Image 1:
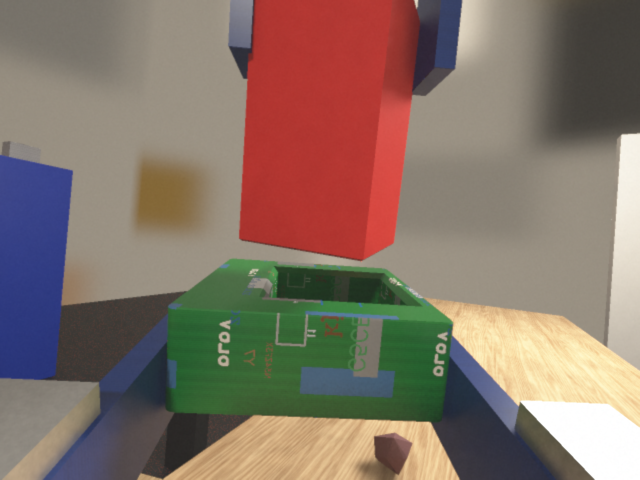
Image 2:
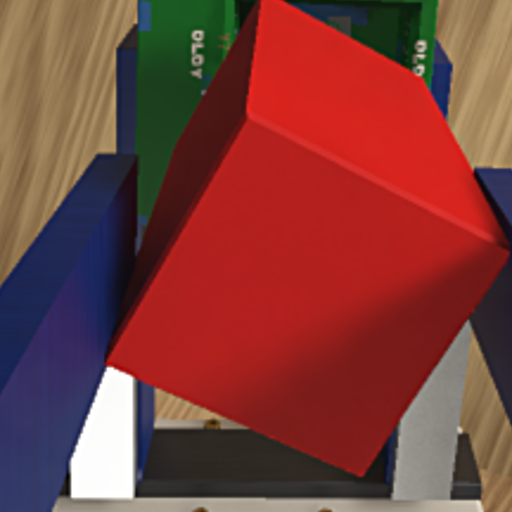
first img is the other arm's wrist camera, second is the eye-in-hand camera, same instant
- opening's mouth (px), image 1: [334, 282]
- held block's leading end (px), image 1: [323, 242]
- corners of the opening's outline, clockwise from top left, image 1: [278, 267], [380, 273], [413, 304], [267, 295]
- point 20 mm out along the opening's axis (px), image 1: [339, 222]
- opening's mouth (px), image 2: [319, 92]
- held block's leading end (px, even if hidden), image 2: [298, 109]
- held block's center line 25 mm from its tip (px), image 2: [300, 156]
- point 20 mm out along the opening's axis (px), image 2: [322, 118]
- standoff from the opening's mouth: 13.1 mm
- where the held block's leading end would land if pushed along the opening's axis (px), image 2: [298, 93]
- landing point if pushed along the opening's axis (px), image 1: [320, 281]
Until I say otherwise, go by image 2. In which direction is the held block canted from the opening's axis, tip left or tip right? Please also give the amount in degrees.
0°
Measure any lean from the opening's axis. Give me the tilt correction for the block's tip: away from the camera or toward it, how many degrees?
Away from the camera, 3°
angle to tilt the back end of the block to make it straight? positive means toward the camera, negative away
+3°
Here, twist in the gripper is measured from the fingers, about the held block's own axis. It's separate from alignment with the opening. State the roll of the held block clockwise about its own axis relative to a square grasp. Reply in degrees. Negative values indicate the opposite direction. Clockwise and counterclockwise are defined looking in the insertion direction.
26
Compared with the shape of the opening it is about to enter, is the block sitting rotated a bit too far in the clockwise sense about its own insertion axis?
Yes
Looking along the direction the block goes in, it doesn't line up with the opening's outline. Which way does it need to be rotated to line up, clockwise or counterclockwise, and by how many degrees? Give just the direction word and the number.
counterclockwise 26
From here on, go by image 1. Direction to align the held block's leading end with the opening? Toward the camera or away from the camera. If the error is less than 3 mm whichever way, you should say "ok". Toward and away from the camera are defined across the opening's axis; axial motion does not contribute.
ok
